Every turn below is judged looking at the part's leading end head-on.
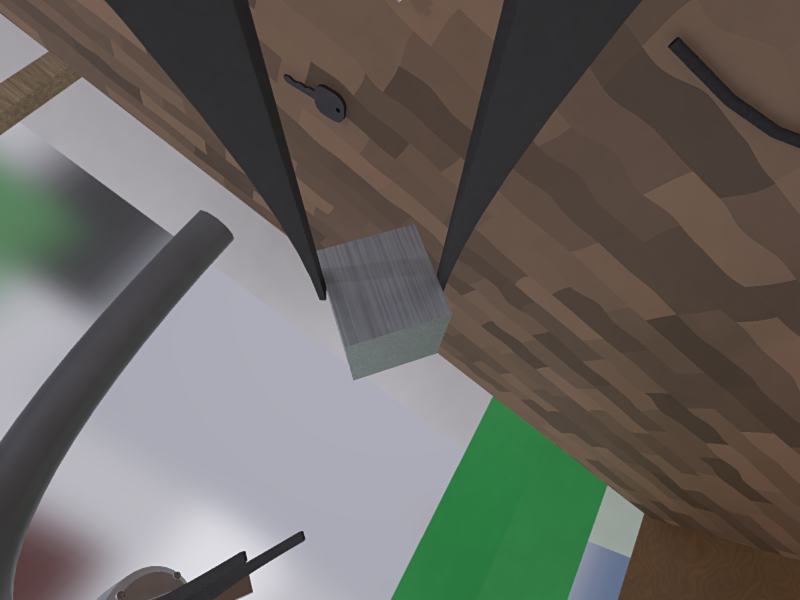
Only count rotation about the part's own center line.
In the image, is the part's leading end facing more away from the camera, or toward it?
away
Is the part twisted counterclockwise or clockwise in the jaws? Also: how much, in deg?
clockwise, 17.3°
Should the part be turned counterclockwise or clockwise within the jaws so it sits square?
counterclockwise
